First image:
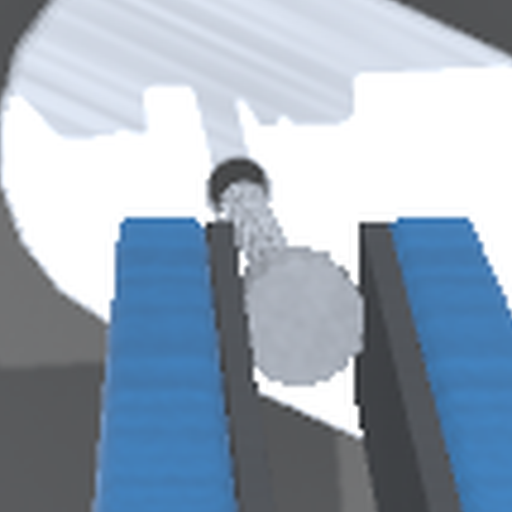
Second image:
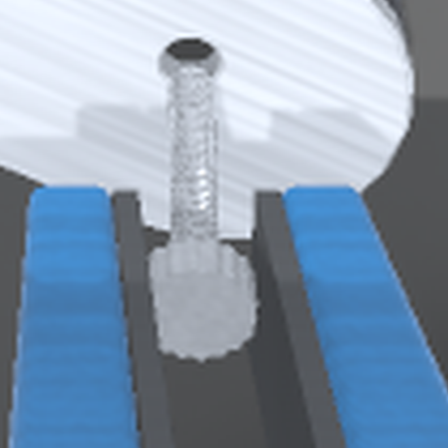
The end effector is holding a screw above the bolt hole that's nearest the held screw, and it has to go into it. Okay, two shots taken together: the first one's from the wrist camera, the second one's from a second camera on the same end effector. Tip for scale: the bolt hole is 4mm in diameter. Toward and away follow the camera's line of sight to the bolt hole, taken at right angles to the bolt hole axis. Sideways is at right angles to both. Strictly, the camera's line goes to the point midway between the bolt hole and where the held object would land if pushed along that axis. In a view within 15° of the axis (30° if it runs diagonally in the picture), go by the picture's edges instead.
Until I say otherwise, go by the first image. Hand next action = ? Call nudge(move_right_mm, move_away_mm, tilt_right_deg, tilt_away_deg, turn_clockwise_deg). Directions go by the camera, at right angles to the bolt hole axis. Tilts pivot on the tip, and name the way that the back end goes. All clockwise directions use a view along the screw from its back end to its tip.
nudge(0.1, -0.2, 0, 0, 0)
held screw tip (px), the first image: (243,203)
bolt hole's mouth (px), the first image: (238,190)
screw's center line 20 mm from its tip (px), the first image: (298,318)
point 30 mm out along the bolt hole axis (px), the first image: (326,367)
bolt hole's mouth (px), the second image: (190,63)
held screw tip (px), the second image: (190,82)
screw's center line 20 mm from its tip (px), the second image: (196,304)
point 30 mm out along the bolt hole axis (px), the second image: (198,415)
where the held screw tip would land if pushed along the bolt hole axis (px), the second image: (190,61)
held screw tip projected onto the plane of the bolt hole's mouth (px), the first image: (238,193)
